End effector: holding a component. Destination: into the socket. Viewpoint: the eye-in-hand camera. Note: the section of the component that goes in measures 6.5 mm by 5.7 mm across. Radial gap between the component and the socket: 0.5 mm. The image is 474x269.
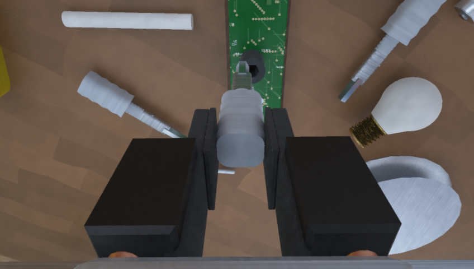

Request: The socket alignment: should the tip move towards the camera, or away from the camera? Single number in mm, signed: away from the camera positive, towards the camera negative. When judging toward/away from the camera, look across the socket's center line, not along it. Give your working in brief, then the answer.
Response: Tip at (242, 66), socket at (251, 71)
Gap along the axis ≈ 0.6 mm
Pushed straight in, it lands at (242, 65)
Its miss has a component of 5.6 px towards the camera
Scale that way ≈ 1.85 px/mm
Offset = 5.6 / 1.85 = 3.0 mm
=> 3.0

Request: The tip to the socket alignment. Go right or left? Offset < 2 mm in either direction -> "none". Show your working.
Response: Tip at (242, 66), socket at (251, 71)
Gap along the axis ≈ 0.6 mm
Pushed straight in, it lands at (242, 65)
Its miss has a component of 9.3 px left
Scale that way ≈ 1.91 px/mm
Offset = 9.3 / 1.91 = 4.9 mm
=> Right

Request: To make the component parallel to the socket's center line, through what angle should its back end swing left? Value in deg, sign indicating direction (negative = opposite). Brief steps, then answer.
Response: Tip at (242, 66)
50 mm back along its center line: (241, 112)
If it were straight, that would be at (240, 111)
The difference has a component of 0.5 px right
At about 2.68 px/mm, that's 0.5 / 2.68 = 0.2 mm
Its back end leans asin(0.2 / 50) = 0° that way
=> 0

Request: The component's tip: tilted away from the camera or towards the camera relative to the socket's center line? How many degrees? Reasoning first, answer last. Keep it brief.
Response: Tip at (242, 66)
50 mm back along its center line: (241, 112)
If it were straight, that would be at (240, 111)
The difference has a component of 0.6 px away from the camera
At about 2.37 px/mm, that's 0.6 / 2.37 = 0.3 mm
Its back end leans asin(0.3 / 50) = 0° that way
=> 0°

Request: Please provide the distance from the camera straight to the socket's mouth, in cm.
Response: 15.5 cm

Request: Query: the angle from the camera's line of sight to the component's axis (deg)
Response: 20
